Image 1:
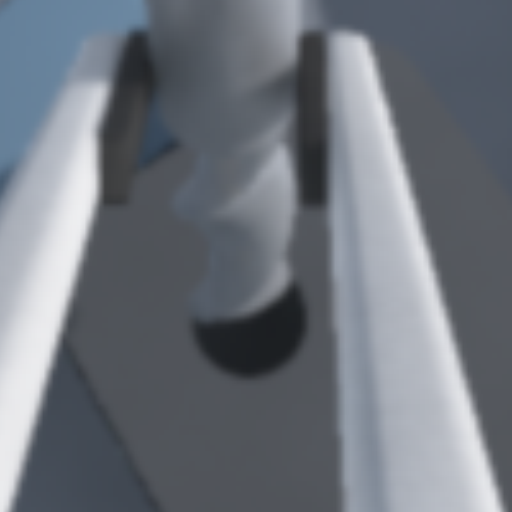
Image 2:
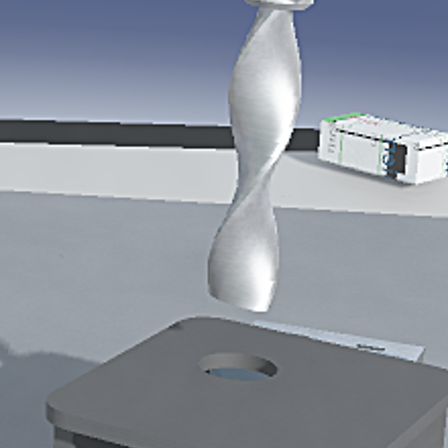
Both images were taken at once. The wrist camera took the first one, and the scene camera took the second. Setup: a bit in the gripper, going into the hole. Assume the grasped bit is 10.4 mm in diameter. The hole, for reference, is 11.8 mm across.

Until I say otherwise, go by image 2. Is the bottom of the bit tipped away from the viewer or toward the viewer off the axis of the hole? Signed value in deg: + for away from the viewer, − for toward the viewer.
-2
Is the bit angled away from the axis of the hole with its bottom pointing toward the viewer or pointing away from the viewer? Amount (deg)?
Toward, 2°
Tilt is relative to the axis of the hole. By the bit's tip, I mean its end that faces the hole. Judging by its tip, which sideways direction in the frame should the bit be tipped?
Right
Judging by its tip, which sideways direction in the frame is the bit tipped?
Left
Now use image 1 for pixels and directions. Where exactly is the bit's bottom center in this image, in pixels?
(237, 291)
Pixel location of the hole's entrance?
(249, 317)
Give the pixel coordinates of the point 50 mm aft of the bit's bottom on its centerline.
(225, 62)
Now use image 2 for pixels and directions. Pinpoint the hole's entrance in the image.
(237, 366)
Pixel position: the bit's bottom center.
(238, 301)
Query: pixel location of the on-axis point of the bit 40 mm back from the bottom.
(272, 33)
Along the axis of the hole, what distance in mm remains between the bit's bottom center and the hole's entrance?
9.7 mm
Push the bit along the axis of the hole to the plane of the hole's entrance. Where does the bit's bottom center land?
(233, 364)
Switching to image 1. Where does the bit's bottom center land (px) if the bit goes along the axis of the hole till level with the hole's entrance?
(239, 317)
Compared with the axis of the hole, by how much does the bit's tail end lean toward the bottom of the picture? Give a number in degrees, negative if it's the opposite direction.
-3
